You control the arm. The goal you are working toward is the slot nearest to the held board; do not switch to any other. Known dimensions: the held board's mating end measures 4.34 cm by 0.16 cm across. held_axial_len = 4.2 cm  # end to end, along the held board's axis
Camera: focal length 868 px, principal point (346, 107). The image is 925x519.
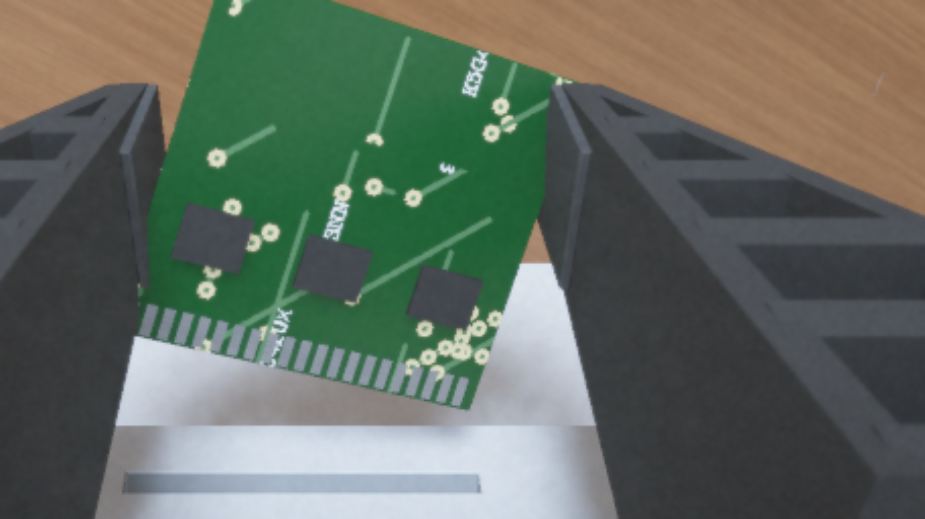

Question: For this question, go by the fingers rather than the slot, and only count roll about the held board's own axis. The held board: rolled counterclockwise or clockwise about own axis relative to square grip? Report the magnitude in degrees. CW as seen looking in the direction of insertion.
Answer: counterclockwise, 11.6 deg
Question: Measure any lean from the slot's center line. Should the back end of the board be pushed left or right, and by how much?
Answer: Left, 19.6°
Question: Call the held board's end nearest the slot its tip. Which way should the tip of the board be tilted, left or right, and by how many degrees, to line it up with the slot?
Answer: Right, 19.6 degrees
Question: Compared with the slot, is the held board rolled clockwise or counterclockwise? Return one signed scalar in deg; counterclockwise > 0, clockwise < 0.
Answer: +7.8
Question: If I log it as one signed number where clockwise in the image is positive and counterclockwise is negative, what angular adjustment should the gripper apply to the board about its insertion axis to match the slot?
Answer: 7.8°
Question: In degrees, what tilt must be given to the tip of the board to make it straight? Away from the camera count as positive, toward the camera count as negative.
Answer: +22.2°
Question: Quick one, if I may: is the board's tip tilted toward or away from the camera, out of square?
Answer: Toward
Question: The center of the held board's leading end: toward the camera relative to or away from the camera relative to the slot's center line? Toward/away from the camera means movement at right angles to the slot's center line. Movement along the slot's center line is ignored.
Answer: away
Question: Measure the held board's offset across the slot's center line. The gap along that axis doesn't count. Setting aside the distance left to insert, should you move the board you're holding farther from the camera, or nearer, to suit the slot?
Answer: Nearer
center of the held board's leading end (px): (298, 370)
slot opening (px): (302, 482)
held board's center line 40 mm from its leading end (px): (406, 42)
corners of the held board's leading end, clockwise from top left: (115, 326), (462, 404), (466, 411), (114, 332)
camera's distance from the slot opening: 11.9 cm
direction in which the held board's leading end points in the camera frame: [-0.31, 0.95, 0.09]
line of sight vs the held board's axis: 68.0 deg
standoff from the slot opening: 19 mm
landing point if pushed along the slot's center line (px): (302, 477)
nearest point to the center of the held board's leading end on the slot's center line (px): (298, 374)
